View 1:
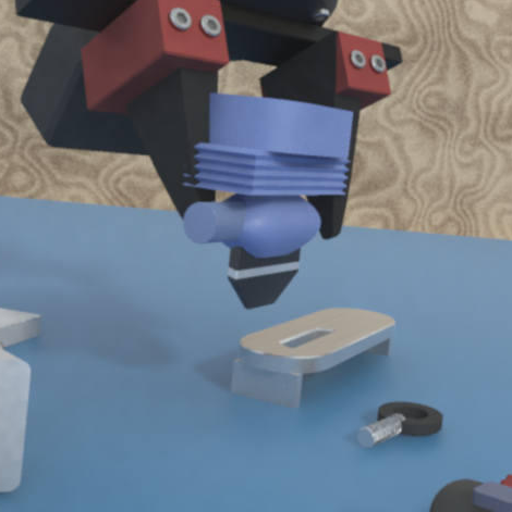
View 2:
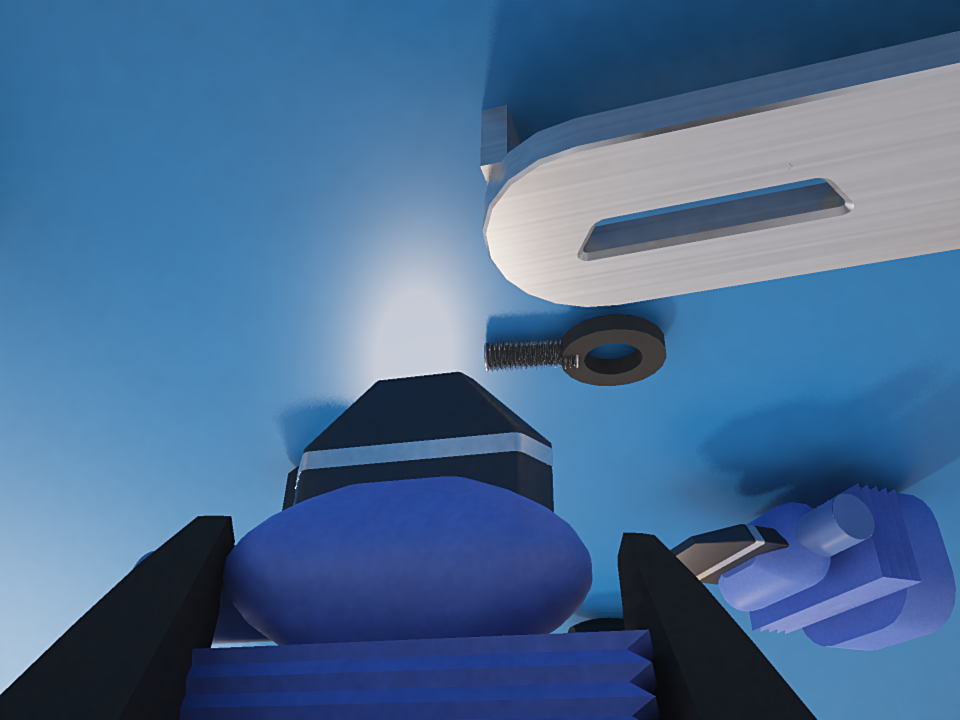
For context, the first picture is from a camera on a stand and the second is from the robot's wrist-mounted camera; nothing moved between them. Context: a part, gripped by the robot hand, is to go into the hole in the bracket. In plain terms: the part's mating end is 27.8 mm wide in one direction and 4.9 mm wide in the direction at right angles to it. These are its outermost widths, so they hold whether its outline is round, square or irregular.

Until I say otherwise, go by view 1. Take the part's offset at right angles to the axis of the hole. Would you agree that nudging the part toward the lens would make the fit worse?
Yes

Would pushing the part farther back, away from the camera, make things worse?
No

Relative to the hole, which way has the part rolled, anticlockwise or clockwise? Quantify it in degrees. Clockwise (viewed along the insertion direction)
clockwise, 4°

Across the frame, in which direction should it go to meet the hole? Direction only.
right
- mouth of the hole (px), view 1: [307, 336]
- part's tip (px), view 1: [258, 305]
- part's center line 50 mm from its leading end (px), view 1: [279, 110]
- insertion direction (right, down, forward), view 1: [-0.11, 0.99, 0.05]
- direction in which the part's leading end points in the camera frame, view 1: [-0.11, 0.99, 0.05]
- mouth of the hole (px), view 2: [708, 219]
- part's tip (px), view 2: [420, 380]
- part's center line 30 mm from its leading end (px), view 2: [400, 670]
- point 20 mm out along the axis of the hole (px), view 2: [738, 378]
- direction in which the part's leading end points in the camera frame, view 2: [0.01, -0.84, 0.54]
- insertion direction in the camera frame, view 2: [0.01, -0.84, 0.54]
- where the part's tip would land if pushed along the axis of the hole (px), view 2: [427, 278]
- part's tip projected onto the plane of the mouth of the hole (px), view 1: [252, 360]
